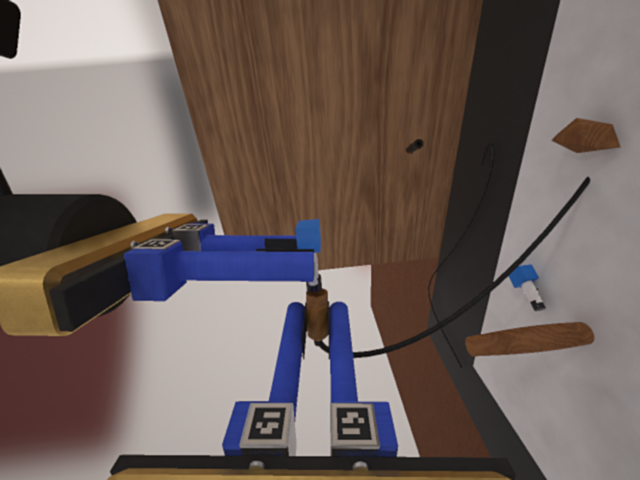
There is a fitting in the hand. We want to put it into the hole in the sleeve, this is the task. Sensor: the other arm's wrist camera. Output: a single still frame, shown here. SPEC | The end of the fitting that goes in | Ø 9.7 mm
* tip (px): (314, 289)
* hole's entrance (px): (316, 292)
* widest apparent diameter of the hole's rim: 18 px
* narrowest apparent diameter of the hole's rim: 8 px
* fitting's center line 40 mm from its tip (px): (308, 225)
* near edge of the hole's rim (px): (316, 296)
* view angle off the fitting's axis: 65°
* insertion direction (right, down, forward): [0.02, 0.96, 0.26]
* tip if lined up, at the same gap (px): (316, 289)
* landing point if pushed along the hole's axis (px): (314, 292)
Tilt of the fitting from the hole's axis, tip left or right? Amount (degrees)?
right, 4°
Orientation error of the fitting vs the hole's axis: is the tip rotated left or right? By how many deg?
right, 4°
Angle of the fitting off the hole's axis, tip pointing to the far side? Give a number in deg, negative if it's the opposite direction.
0
